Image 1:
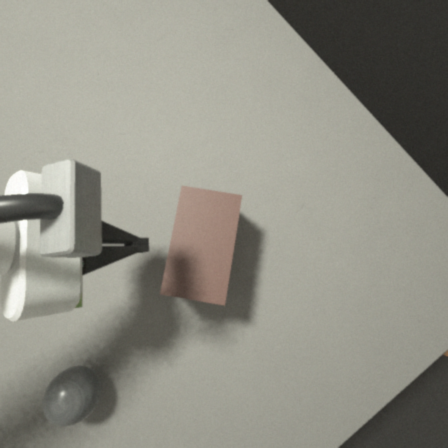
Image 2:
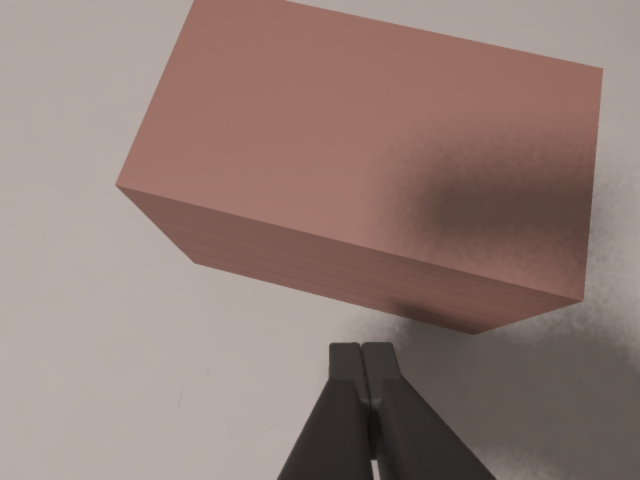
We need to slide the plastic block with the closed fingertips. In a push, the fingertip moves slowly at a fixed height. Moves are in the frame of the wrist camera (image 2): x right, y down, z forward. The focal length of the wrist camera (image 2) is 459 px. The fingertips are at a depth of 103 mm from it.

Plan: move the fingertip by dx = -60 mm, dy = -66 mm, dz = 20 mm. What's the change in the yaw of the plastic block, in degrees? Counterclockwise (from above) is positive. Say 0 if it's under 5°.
-22

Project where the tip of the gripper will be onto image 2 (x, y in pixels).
(132, 101)
